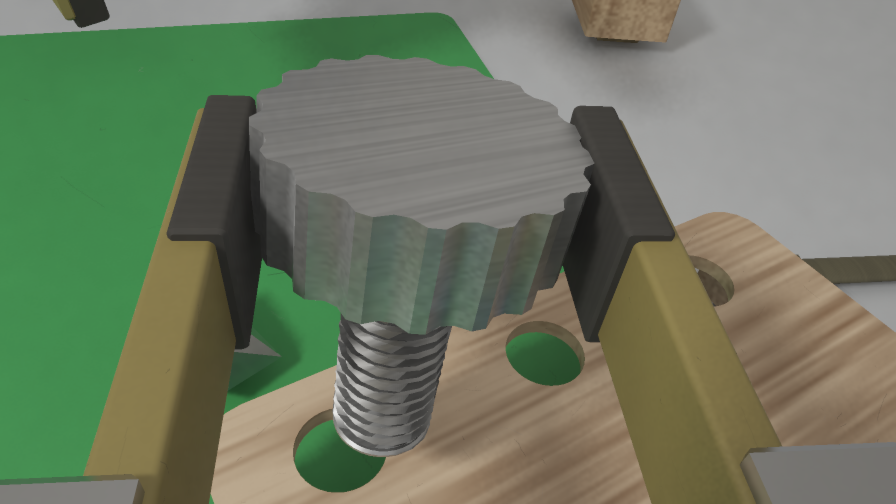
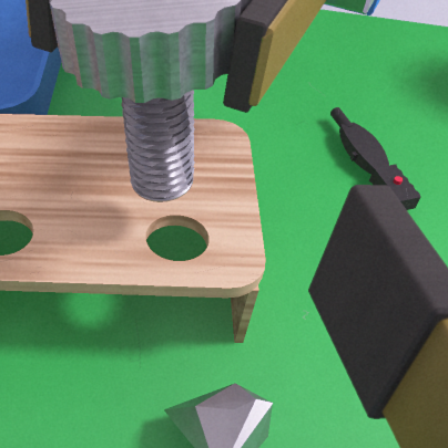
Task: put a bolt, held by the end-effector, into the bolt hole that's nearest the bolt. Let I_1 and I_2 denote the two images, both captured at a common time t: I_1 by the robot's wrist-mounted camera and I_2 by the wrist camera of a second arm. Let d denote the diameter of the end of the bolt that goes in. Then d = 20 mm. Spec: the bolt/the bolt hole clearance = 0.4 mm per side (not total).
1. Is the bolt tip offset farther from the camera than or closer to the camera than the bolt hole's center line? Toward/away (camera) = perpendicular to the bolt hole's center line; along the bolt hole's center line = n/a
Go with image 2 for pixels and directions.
farther
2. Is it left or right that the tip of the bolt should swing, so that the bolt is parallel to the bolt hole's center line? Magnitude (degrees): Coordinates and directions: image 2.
left, 6°
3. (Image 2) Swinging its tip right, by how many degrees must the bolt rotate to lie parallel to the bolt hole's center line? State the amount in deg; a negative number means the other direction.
-6
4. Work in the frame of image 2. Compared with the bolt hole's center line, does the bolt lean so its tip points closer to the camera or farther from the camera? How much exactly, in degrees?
farther, 4°
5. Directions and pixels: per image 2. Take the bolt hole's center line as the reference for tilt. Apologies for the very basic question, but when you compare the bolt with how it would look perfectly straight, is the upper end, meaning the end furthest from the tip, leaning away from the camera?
No
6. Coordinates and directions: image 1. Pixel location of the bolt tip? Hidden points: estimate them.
[381, 417]
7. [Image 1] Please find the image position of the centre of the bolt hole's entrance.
[340, 447]
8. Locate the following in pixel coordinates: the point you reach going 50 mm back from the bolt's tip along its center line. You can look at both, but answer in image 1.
[413, 216]
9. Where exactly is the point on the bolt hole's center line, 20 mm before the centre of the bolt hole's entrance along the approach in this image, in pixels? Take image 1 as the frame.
[338, 397]
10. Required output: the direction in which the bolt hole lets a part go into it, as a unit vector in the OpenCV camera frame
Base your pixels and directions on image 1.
[-0.09, 0.71, 0.70]
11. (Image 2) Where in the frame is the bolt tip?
[162, 180]
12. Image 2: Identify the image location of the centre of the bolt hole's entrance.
[177, 237]
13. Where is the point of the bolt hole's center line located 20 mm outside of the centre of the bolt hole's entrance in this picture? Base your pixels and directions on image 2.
[183, 191]
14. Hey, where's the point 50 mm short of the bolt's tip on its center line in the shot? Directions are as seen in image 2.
[153, 34]
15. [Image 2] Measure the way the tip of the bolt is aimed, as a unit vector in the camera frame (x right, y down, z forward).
[0.13, 0.54, 0.83]
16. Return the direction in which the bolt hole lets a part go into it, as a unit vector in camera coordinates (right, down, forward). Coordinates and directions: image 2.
[0.01, 0.58, 0.81]
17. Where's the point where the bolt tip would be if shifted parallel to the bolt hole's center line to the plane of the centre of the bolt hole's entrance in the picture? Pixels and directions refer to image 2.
[158, 221]
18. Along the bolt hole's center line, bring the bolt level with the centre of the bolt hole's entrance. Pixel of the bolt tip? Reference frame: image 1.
[379, 460]
